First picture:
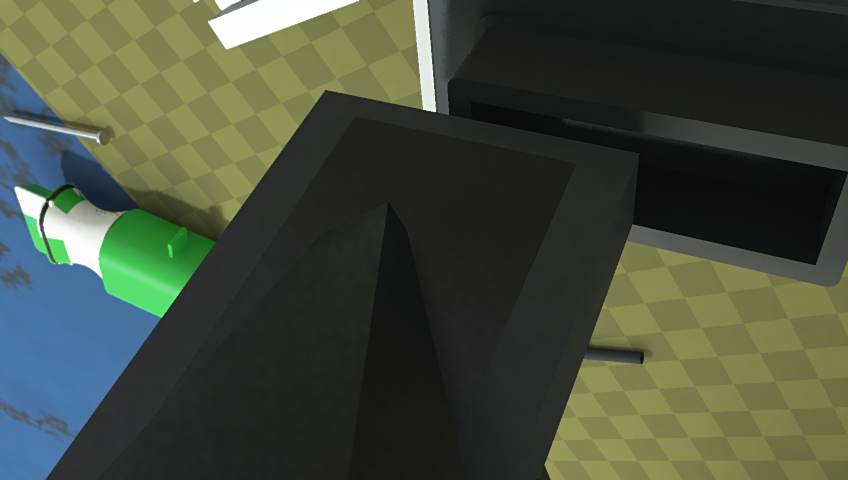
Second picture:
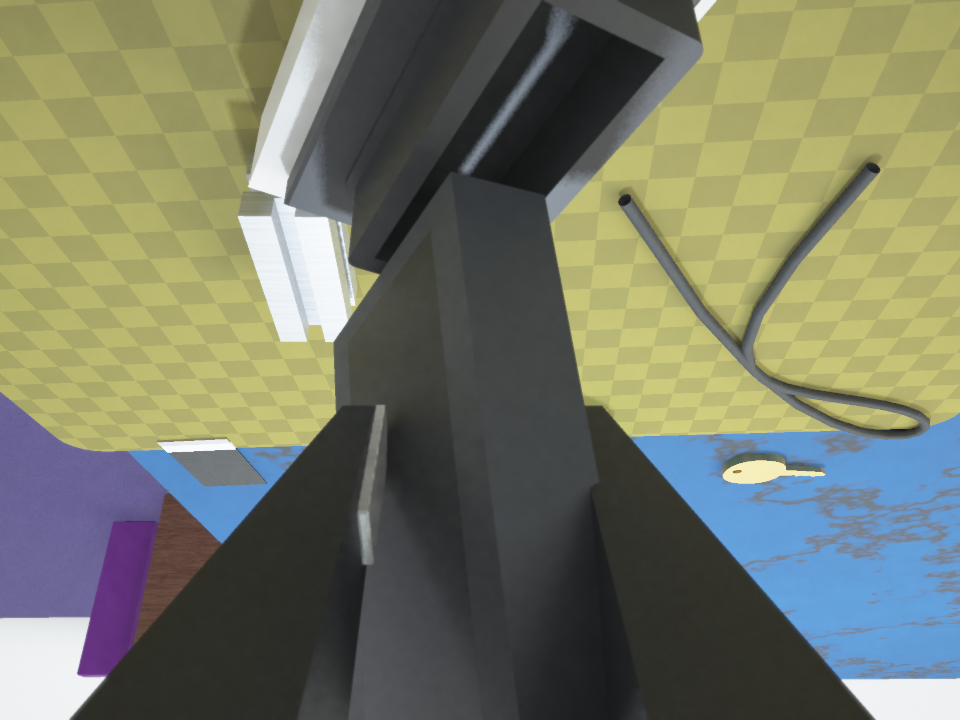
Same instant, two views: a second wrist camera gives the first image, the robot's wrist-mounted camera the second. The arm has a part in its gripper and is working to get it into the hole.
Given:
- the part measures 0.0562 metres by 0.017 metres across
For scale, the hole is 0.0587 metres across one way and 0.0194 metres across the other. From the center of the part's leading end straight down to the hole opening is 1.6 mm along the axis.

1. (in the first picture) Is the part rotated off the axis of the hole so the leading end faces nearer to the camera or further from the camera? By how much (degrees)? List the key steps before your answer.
Leading end at (476, 154)
20 mm back along its center line: (430, 239)
If it were straight, that would be at (430, 228)
The difference has a component of 10.3 px further from the camera
At about 4.06 px/mm, that's 10.3 / 4.06 = 2.5 mm
Its tail end leans asin(2.5 / 20) = 7° that way, so its leading end points nearer to the camera
So: nearer, 7°

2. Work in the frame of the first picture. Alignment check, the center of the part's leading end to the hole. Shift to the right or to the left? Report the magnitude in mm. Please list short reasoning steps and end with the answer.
Leading end at (476, 154), hole at (639, 181)
Gap along the axis ≈ 1.6 mm
Pushed straight in, it lands at (479, 149)
Its miss has a component of 157.0 px to the left
Scale that way ≈ 5.91 px/mm
Offset = 157.0 / 5.91 = 26.6 mm
So: right, 26.6 mm

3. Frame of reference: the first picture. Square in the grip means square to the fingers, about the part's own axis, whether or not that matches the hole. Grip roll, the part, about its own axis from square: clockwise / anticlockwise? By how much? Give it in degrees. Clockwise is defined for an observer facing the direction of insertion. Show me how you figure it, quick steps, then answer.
Across its leading end, its midline runs from (336, 123) to (636, 189)
Square in the fingers, that would run from (363, 174) to (621, 128)
So it's rolled about 27° clockwise
So: clockwise, 27°

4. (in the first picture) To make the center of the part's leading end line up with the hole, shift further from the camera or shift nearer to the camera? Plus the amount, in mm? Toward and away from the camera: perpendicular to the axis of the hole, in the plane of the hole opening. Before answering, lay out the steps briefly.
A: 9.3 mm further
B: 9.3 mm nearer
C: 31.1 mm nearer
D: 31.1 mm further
The first picture: leading end at (476, 154), hole at (639, 181)
The second picture: leading end at (426, 276), hole at (498, 173)
Let g be the gap along the axis, d the offset away from the first picture's camera, and s the offset to the right in the first picture
s ≈ -26.6 mm
In the first picture it looks 5.0 mm out along the axis: 0.65 g + 0.75 d + 0.11 s = 5.0
In the second picture it looks -13.7 mm across the axis (right is positive): 0.67 d + 0.75 s = -13.7
Solving: g = 1.4 mm, d = 9.3 mm
So: B
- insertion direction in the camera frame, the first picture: [0.40, -0.66, 0.64]
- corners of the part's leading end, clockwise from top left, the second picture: (450, 170), (544, 193), (408, 350), (333, 340)
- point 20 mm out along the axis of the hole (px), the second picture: (500, 274)
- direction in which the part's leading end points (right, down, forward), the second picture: [-0.11, -0.89, 0.45]
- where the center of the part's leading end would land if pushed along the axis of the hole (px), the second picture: (426, 269)

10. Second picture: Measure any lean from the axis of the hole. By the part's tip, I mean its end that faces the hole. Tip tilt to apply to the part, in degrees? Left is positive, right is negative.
-6°

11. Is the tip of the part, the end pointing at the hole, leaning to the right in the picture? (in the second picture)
No
